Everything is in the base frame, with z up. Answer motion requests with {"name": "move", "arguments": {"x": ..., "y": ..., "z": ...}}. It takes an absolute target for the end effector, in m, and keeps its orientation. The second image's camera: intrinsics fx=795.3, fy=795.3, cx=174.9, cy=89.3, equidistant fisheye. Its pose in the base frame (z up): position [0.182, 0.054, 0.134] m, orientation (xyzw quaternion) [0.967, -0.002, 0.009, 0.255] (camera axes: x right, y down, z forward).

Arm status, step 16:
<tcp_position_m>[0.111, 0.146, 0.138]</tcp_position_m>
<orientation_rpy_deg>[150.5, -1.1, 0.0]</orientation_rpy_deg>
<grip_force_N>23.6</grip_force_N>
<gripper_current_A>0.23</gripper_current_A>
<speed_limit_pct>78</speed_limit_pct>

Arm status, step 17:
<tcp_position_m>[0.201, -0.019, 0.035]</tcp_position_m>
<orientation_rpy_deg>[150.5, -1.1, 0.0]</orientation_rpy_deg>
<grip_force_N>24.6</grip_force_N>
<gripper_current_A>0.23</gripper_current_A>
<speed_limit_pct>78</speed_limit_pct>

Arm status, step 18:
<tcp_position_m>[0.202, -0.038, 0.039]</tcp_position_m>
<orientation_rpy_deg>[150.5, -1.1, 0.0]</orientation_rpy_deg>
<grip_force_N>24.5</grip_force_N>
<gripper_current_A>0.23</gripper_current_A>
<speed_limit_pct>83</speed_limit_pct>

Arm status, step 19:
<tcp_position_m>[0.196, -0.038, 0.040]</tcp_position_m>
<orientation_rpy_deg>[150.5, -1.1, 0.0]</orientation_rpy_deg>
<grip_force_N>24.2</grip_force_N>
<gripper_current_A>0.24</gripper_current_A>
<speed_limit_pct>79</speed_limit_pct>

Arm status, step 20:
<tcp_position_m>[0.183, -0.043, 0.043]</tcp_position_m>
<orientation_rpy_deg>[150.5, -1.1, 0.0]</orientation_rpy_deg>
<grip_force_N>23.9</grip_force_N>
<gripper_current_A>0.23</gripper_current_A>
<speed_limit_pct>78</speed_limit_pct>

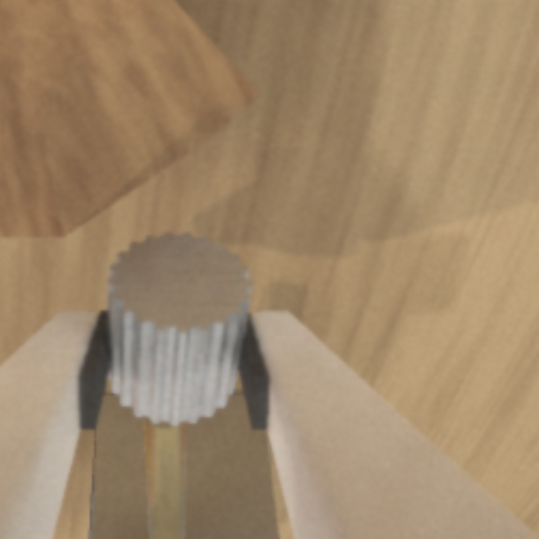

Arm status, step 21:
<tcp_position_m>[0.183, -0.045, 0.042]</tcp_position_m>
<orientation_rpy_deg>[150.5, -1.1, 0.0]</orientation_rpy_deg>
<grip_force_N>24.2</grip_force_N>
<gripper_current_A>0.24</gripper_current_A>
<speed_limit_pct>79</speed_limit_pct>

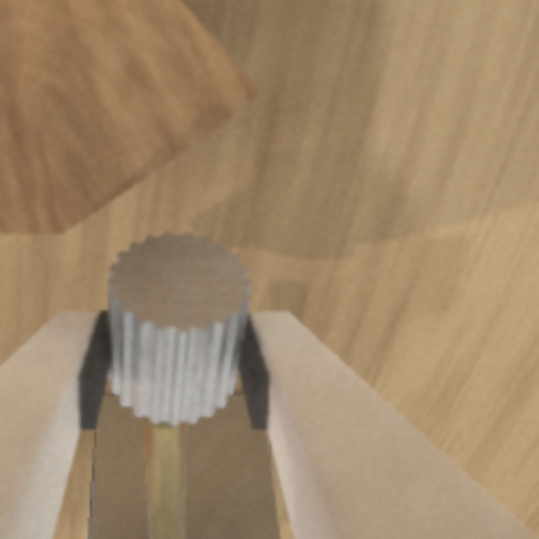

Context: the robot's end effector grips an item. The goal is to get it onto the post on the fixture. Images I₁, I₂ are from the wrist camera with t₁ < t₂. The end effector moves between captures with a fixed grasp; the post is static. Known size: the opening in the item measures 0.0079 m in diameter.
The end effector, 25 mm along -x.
{"name": "move", "arguments": {"x": 0.158, "y": -0.045, "z": 0.042}}

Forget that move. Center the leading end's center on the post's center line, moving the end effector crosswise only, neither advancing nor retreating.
{"name": "move", "arguments": {"x": 0.182, "y": -0.045, "z": 0.042}}
